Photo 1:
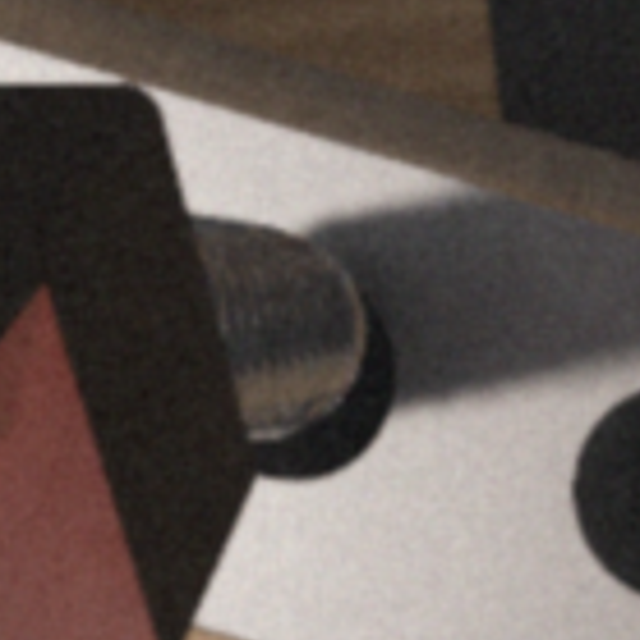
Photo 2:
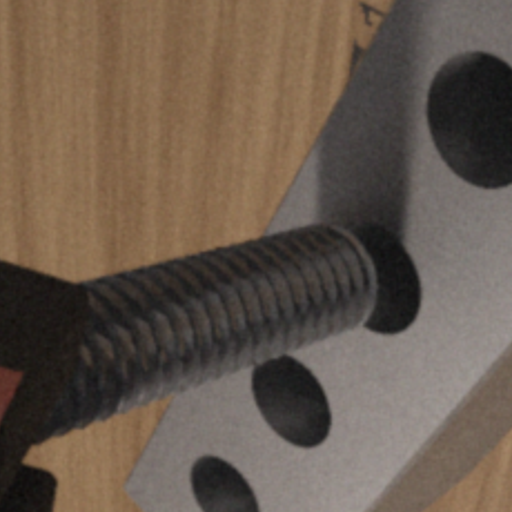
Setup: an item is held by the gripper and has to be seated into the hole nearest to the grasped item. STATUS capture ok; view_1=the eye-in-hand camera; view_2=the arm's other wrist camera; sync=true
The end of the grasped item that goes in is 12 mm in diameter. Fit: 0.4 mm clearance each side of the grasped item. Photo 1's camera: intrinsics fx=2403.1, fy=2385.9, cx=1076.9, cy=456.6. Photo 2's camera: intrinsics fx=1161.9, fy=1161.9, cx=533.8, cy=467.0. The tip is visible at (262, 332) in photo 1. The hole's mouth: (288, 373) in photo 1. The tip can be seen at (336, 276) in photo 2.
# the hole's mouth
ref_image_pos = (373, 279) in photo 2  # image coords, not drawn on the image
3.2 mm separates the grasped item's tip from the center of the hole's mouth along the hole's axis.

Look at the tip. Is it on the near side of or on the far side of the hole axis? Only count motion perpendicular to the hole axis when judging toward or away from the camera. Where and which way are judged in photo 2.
Far side
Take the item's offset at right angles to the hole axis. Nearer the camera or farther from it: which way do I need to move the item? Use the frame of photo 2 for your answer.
Nearer the camera.
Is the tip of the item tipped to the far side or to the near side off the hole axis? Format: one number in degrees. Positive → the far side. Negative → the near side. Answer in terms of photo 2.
2
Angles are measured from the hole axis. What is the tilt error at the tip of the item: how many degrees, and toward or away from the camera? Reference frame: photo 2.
2° away from the camera
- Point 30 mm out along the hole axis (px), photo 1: (1, 417)
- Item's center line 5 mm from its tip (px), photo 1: (231, 330)
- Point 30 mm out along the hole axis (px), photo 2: (162, 389)
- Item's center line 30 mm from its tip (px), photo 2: (101, 348)
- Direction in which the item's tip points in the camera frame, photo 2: [0.54, -0.33, 0.77]
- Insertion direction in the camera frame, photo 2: [0.52, -0.44, 0.73]
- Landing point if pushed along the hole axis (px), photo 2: (356, 267)
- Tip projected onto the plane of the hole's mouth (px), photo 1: (287, 329)
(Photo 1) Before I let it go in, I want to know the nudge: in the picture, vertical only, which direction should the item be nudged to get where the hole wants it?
Down
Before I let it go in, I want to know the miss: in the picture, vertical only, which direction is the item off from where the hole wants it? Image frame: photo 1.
Up
